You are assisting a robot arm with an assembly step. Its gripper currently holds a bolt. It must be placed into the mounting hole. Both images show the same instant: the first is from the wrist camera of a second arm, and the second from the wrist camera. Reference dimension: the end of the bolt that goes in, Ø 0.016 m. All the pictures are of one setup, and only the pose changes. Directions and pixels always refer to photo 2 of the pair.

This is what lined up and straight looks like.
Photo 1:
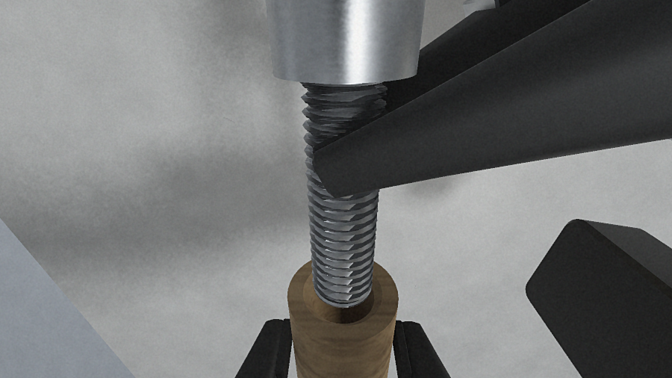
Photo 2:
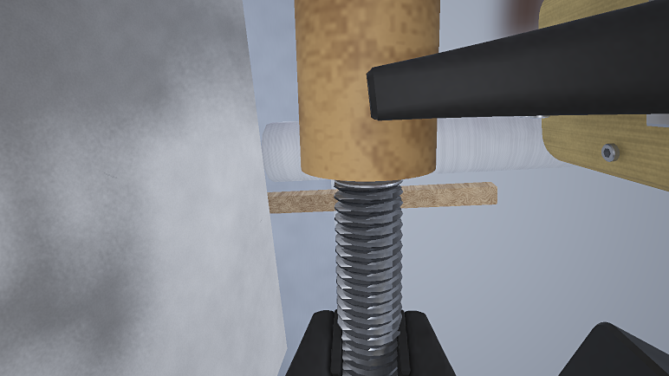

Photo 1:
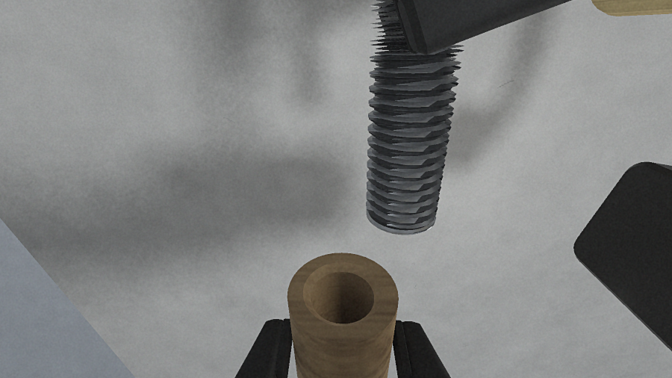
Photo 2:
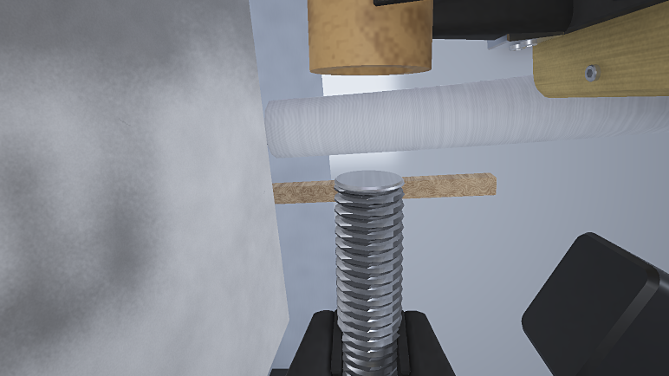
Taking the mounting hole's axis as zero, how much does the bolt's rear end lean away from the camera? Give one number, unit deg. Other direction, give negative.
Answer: 1
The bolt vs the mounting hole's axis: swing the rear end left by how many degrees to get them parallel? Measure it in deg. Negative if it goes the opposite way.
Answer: 0
